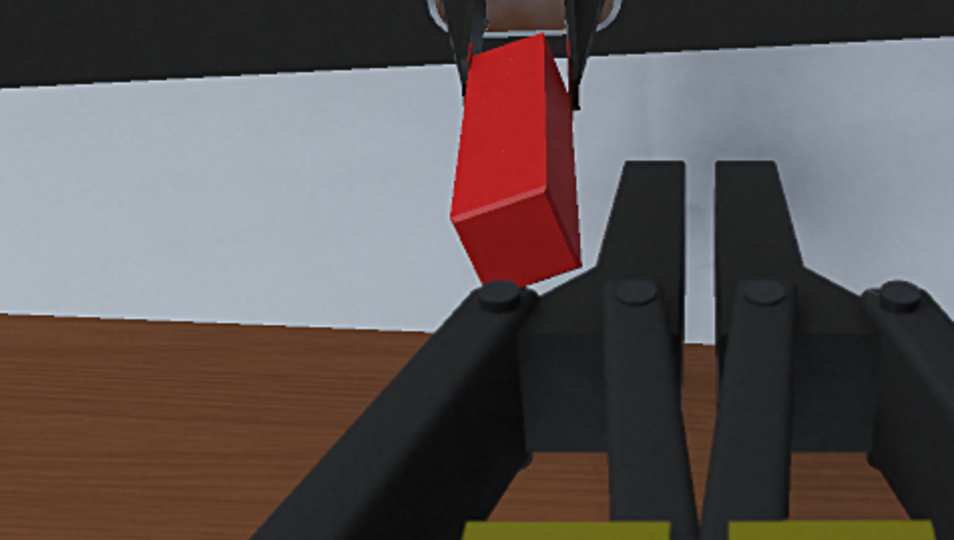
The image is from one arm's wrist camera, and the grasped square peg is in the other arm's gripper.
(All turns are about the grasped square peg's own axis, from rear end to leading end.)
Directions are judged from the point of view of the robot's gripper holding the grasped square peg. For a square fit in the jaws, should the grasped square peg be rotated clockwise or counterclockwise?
Counterclockwise
